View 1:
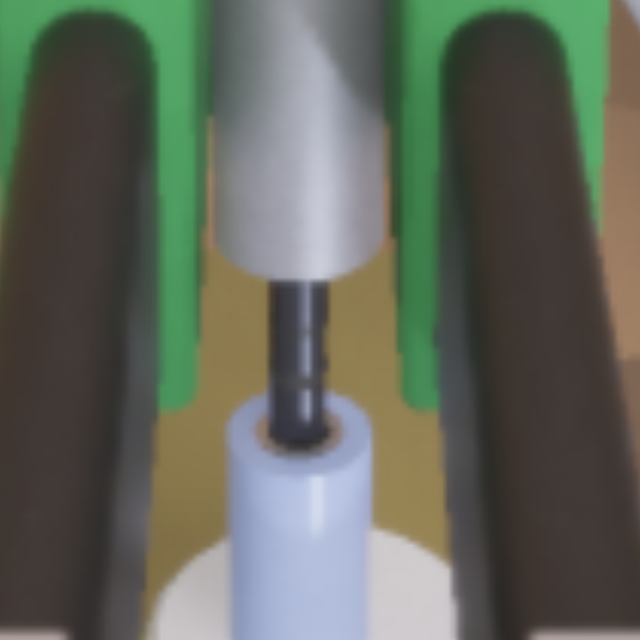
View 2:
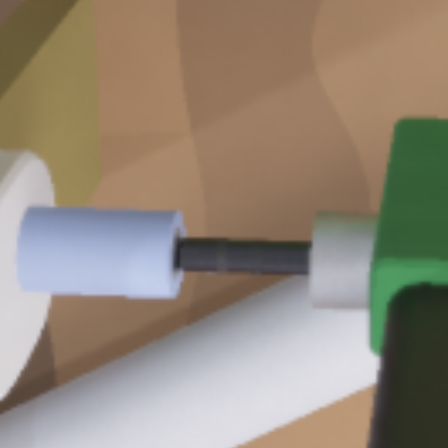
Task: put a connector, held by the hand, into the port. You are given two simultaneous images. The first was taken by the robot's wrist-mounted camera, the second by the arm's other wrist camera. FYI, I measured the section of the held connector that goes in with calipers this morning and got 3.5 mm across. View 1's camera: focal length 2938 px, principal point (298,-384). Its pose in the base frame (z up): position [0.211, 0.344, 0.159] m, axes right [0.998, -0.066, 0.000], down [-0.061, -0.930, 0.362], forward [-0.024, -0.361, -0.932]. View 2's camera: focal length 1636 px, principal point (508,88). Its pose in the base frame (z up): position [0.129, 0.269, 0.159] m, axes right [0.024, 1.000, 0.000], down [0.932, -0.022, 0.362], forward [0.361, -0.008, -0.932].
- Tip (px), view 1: (298,429)
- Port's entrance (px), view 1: (299,431)
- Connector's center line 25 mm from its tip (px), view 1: (298,70)
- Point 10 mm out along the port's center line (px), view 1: (299,292)
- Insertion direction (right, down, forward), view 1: [0.00, 0.93, 0.36]
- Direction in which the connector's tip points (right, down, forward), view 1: [0.00, 0.93, 0.36]
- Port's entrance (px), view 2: (176,254)
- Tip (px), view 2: (177,253)
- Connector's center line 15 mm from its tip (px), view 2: (325,259)
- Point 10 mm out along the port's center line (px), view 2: (274,258)
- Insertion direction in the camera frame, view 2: [-1.00, -0.04, -0.02]
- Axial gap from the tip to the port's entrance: 0.2 mm
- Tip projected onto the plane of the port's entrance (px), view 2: (176,253)
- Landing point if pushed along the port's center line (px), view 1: (298,431)
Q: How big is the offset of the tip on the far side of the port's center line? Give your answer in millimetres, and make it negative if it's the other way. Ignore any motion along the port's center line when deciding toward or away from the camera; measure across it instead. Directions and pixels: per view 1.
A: 0.0
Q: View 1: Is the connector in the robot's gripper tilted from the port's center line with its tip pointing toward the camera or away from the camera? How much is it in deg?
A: 0 degrees
